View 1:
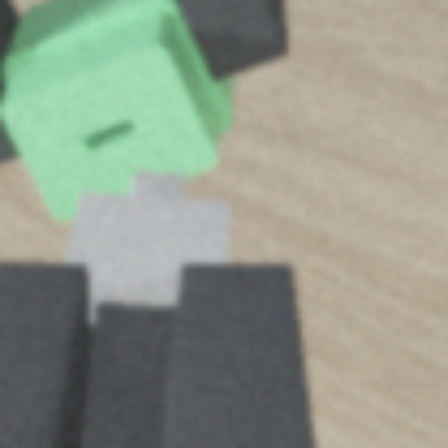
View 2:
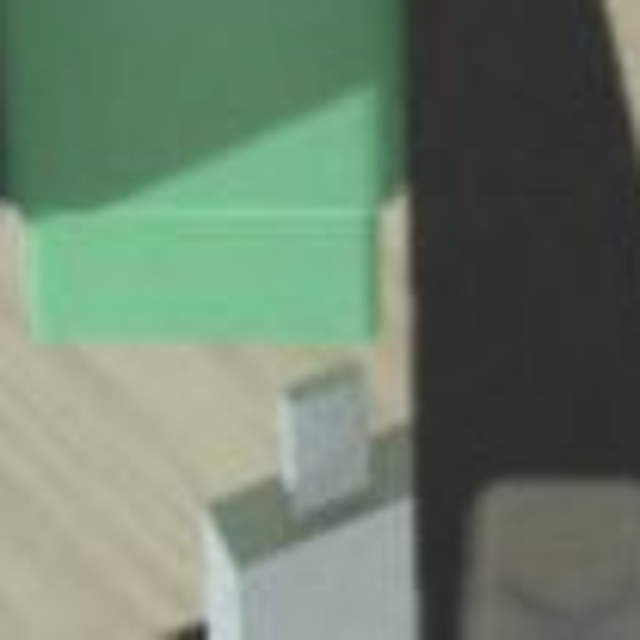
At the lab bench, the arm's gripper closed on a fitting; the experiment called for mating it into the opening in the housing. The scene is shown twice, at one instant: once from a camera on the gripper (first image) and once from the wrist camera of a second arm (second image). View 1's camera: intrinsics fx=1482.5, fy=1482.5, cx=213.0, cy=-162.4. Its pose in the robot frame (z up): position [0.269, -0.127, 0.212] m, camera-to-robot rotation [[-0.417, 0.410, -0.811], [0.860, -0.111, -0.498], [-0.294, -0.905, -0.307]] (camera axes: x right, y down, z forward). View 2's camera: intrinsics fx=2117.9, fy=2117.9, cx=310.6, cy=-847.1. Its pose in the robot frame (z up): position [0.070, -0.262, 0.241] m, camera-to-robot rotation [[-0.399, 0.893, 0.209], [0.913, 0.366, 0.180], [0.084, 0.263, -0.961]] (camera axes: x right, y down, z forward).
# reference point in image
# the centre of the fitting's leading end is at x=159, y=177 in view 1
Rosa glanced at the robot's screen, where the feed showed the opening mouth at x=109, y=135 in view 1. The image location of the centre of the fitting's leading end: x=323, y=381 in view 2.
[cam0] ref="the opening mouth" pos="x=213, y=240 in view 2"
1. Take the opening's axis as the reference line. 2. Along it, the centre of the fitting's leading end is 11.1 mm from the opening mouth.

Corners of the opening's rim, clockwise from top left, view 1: x=80, y=137, x=130, y=119, x=137, y=133, x=88, y=152
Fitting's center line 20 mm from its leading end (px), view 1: x=144, y=292
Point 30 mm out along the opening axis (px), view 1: x=76, y=296
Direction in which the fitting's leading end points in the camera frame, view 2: [-0.02, -0.97, -0.23]
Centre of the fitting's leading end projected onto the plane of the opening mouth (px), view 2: x=320, y=224
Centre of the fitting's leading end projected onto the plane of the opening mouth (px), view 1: x=166, y=125
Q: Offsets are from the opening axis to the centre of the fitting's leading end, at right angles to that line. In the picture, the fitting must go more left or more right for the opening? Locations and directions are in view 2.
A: More left
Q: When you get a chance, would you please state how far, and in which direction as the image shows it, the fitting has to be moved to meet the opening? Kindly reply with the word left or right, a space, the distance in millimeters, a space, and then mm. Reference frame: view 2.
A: left 6 mm
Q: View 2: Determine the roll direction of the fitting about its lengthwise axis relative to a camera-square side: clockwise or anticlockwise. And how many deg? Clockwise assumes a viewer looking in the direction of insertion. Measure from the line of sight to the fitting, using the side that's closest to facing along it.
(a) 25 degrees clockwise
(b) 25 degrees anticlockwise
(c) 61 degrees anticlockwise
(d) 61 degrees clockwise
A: a
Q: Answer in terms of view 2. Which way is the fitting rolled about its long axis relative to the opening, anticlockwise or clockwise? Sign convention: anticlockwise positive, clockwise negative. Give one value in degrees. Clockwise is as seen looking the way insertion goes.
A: -27
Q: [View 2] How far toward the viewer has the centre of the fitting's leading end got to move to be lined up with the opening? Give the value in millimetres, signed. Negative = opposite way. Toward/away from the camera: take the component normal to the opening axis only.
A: +1
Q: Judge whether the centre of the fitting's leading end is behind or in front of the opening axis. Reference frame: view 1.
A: In front
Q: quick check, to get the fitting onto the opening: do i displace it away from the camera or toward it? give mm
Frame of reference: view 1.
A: away from the camera, 2 mm
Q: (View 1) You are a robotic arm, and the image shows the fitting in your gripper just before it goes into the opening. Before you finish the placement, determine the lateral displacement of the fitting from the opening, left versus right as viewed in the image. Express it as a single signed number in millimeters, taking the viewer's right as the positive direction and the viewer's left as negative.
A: +6 mm
